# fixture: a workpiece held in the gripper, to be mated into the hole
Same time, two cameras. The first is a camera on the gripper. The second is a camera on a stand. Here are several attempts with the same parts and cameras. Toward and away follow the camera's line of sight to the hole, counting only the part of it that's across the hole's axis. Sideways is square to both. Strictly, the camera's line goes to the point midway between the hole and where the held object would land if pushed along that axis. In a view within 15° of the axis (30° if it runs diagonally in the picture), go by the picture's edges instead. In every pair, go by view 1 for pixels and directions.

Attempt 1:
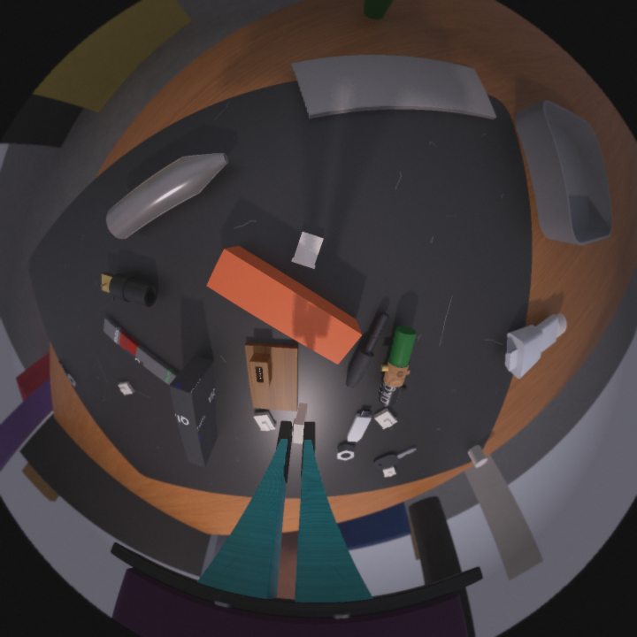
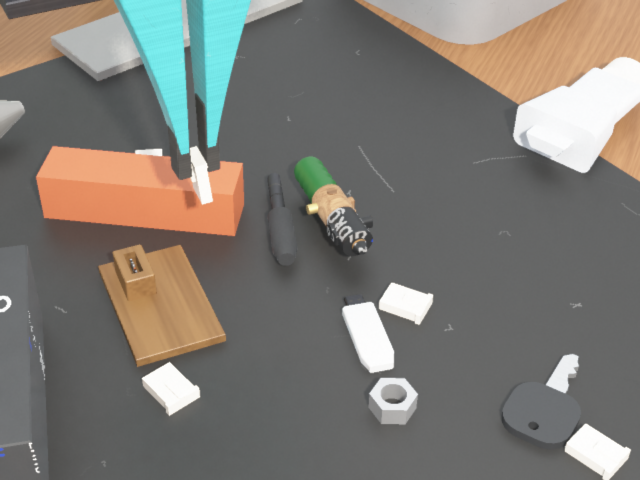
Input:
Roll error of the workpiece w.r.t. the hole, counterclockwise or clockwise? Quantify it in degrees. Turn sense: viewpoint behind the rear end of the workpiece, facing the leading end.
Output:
clockwise, 1.5°
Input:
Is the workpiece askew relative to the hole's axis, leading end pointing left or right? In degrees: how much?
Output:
right, 5.2°
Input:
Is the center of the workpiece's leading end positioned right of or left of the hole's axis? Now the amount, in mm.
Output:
right, 32 mm
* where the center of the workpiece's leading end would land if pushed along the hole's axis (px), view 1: (305, 381)
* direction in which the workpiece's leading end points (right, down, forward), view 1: [0.07, -0.29, 0.95]

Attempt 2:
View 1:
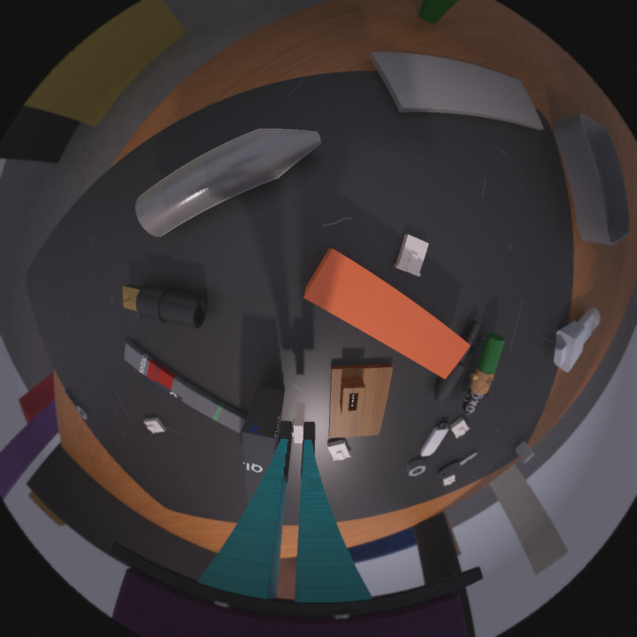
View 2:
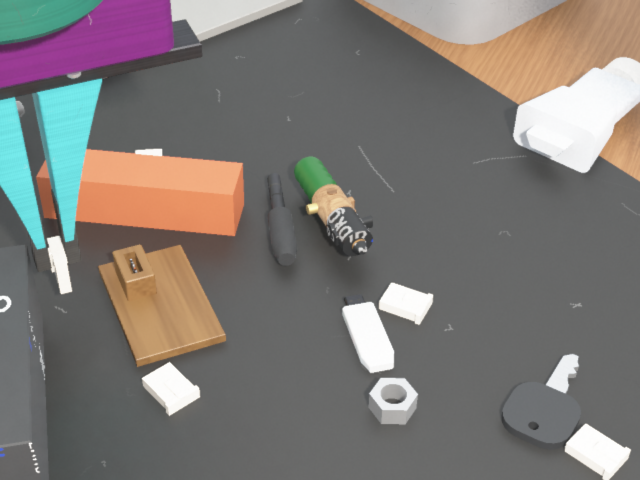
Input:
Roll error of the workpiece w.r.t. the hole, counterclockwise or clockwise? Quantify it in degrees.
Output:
clockwise, 1.8°
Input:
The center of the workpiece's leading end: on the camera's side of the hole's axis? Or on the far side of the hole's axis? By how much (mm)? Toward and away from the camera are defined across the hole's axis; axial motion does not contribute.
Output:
far side, 1 mm
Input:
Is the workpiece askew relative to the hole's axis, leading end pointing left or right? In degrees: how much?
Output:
right, 0.3°
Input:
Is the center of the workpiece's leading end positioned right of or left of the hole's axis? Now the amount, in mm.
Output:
left, 31 mm
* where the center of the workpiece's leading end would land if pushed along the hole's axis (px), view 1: (300, 407)
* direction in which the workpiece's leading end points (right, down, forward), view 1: [-0.01, -0.36, 0.93]

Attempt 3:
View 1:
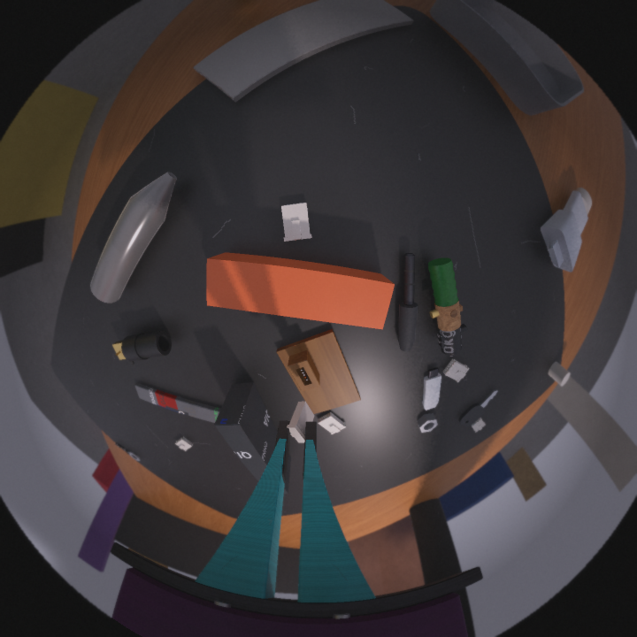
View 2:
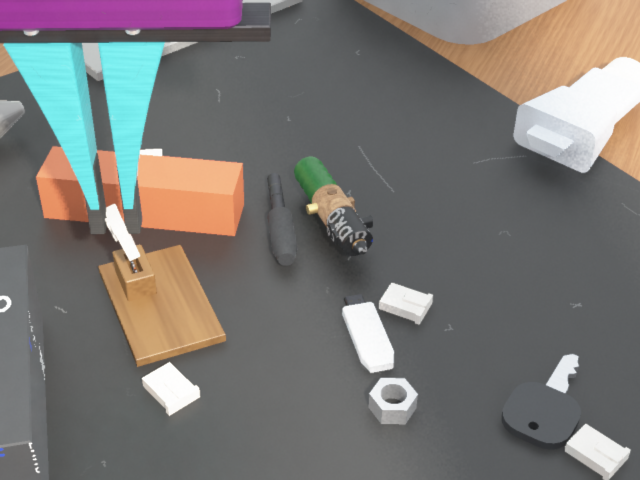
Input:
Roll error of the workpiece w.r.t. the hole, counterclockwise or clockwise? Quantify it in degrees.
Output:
clockwise, 0.1°
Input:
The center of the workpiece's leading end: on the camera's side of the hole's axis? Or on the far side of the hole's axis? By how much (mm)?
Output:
far side, 10 mm
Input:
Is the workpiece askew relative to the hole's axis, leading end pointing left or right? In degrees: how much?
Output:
right, 13.5°
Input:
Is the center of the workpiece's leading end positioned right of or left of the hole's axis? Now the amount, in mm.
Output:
right, 3 mm
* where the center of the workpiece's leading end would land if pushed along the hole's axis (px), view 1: (307, 389)
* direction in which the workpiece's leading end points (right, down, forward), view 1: [0.23, -0.48, 0.85]

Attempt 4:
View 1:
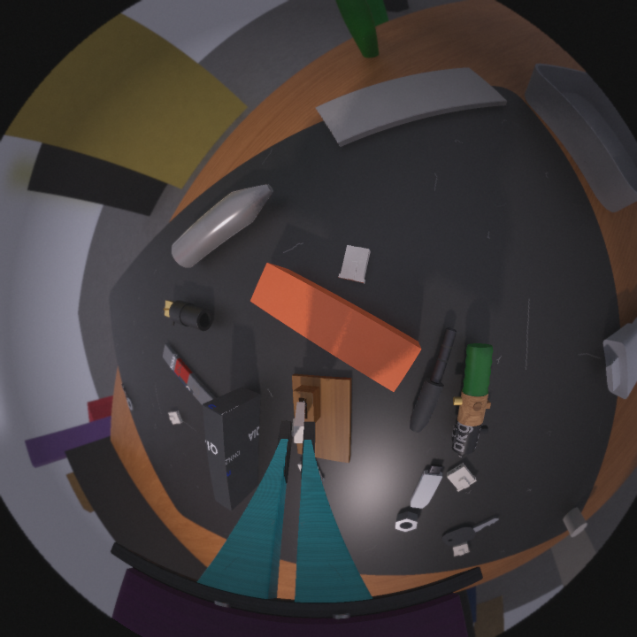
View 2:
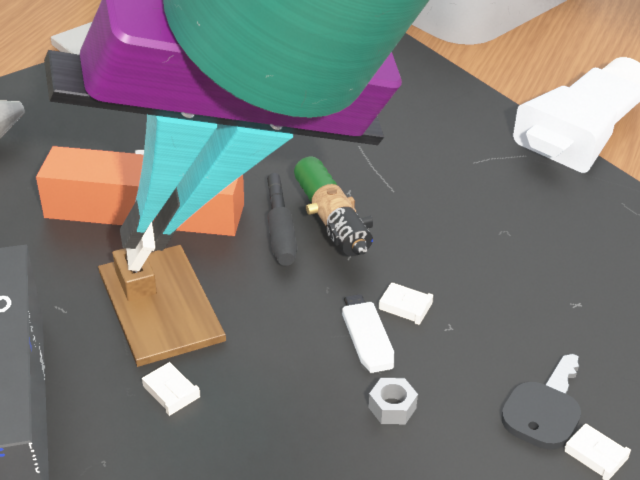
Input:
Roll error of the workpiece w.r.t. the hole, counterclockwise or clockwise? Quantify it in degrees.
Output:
clockwise, 8.7°
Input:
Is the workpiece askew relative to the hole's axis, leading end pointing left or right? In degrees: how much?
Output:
left, 28.1°
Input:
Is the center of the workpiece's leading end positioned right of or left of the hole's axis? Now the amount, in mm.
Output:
0 mm
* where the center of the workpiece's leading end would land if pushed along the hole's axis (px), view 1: (302, 408)
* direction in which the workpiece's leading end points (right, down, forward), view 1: [0.00, -0.37, 0.93]

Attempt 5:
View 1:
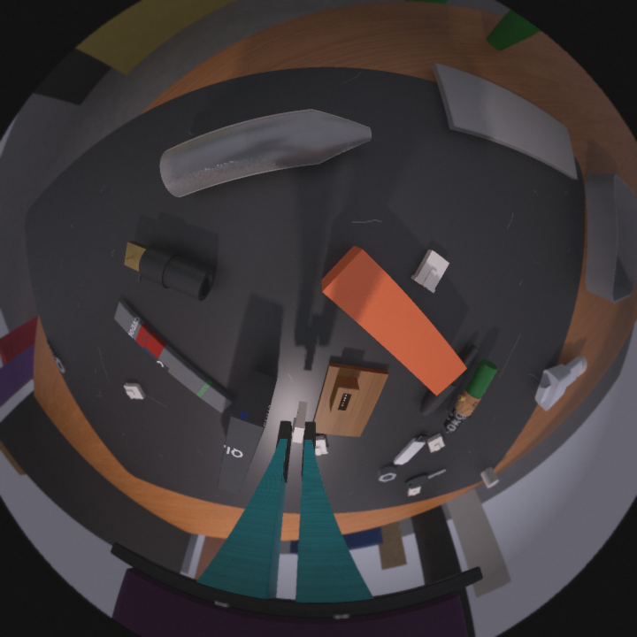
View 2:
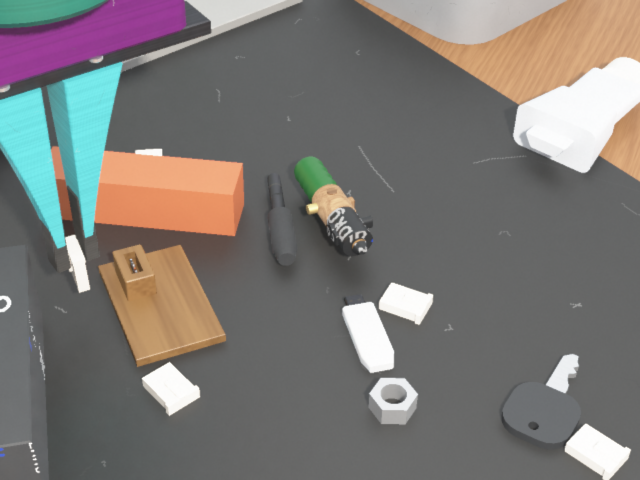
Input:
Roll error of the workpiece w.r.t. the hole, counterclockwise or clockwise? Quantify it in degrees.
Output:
counterclockwise, 1.2°
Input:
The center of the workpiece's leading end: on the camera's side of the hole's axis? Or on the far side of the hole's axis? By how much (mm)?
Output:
far side, 1 mm
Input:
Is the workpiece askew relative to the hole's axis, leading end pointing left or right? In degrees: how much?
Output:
right, 2.9°
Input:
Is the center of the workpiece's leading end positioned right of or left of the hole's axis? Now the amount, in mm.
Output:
left, 25 mm
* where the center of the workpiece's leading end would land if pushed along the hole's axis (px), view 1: (302, 404)
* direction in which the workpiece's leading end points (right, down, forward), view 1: [0.05, -0.45, 0.89]
